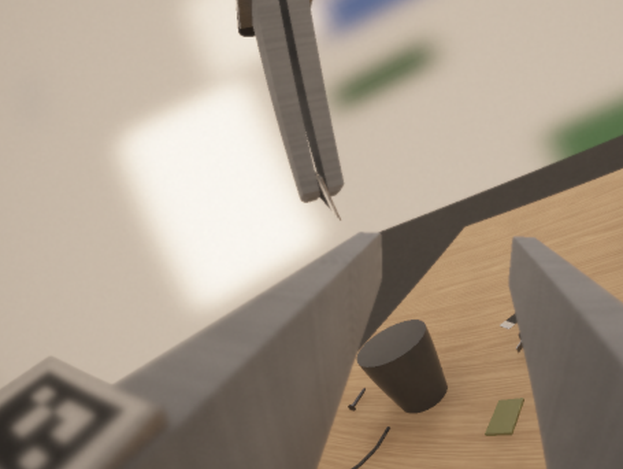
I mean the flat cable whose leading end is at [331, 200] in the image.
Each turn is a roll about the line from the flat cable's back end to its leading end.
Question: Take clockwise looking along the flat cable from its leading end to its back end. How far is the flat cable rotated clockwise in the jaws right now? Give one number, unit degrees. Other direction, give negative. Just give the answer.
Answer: -13
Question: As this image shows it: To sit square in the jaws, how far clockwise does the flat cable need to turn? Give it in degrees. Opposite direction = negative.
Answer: +13
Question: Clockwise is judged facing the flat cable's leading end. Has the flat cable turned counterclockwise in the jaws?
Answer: yes
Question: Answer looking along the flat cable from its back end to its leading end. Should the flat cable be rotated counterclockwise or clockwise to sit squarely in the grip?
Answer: counterclockwise
